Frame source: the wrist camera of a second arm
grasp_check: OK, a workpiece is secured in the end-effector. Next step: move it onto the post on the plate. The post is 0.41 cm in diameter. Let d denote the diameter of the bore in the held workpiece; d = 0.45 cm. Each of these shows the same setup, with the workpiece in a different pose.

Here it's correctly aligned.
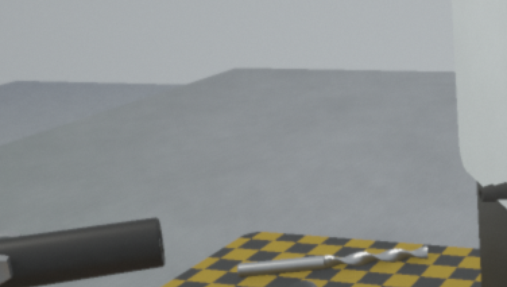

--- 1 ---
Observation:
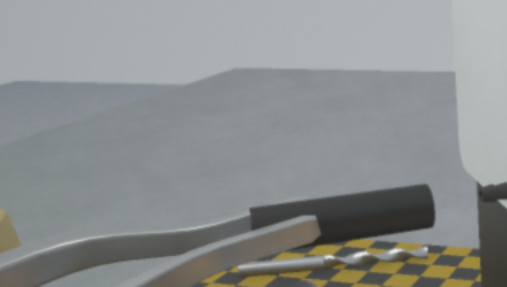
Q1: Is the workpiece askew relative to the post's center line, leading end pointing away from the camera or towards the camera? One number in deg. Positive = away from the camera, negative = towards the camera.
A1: 0
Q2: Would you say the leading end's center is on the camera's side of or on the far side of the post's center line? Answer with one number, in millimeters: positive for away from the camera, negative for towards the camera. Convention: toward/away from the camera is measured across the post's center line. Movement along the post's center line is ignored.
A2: -0.8
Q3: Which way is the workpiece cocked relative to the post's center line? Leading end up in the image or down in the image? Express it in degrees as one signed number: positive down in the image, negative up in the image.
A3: 0

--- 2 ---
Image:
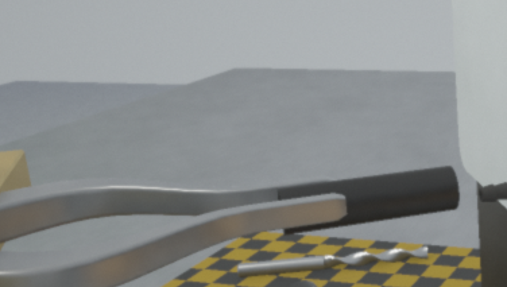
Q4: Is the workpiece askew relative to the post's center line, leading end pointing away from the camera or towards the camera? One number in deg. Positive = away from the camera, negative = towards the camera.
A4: 0
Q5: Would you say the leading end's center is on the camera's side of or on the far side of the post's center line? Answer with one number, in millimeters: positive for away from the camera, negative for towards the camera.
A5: -0.8
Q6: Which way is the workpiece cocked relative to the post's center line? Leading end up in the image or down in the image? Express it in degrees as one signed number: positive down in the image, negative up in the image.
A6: 0

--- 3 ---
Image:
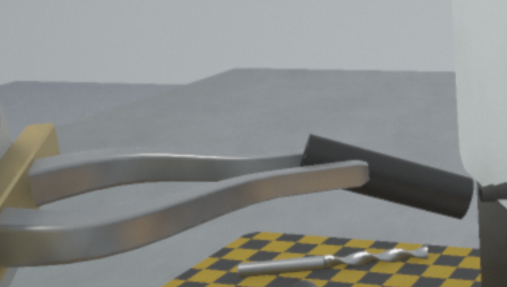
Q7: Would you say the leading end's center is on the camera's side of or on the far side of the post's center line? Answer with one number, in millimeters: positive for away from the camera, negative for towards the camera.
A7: 2.8
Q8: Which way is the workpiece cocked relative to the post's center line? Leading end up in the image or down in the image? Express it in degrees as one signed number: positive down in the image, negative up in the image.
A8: 23

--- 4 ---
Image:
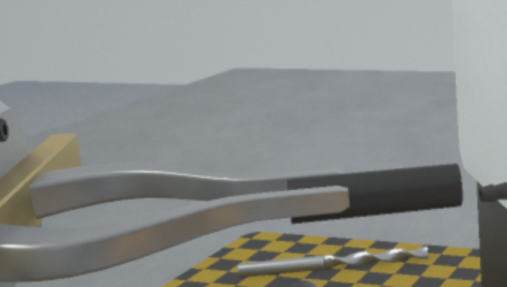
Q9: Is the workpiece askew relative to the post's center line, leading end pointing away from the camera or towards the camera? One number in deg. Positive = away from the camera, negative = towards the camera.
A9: -7
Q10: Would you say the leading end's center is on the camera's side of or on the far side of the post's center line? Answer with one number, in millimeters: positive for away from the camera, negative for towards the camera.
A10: 2.2
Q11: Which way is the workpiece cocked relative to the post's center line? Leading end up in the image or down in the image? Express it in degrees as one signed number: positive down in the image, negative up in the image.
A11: 2

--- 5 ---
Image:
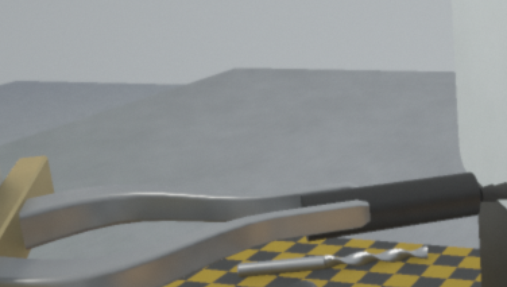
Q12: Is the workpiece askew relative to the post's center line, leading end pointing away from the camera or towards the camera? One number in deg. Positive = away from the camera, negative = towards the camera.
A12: 0
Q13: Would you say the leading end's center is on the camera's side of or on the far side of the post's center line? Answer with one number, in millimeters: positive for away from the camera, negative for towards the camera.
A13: -1.2
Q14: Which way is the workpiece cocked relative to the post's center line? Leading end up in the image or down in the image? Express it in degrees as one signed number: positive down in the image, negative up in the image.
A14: 0

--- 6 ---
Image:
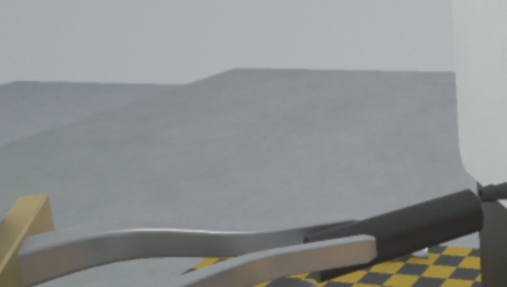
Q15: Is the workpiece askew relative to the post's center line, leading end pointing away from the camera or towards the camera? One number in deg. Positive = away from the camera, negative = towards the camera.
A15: 7
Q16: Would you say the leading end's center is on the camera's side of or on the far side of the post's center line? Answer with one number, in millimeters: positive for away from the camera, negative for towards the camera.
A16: -1.3
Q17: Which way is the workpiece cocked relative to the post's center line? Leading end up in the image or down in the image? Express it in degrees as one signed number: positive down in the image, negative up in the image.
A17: -8

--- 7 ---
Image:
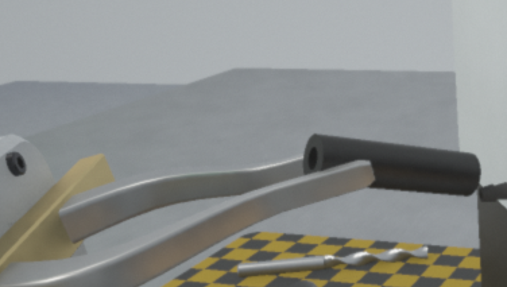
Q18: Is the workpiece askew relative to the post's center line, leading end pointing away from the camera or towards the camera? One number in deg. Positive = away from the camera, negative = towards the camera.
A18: 18
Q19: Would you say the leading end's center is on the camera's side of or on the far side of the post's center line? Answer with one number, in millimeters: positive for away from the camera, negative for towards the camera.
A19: 0.3
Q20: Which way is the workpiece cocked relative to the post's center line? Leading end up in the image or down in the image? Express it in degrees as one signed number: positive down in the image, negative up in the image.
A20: 11
